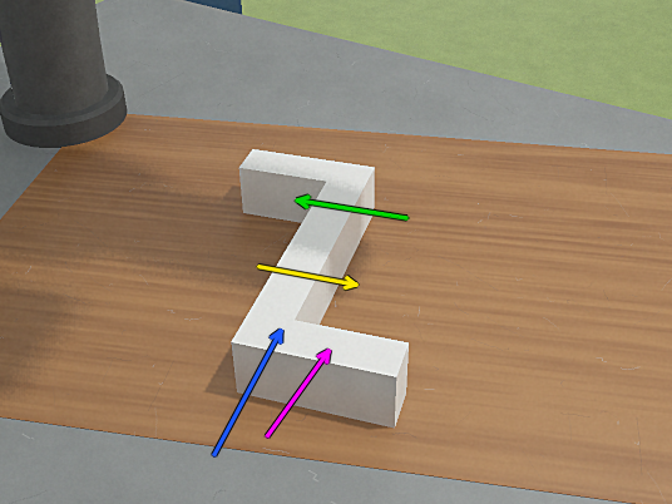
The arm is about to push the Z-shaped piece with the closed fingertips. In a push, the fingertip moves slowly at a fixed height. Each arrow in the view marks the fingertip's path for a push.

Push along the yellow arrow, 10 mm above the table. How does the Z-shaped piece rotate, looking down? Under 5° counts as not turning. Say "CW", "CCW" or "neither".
neither

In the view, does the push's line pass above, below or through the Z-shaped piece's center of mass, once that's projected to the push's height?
Through it

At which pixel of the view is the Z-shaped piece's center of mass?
(313, 267)

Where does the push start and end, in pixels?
From (258, 266) to (355, 284)
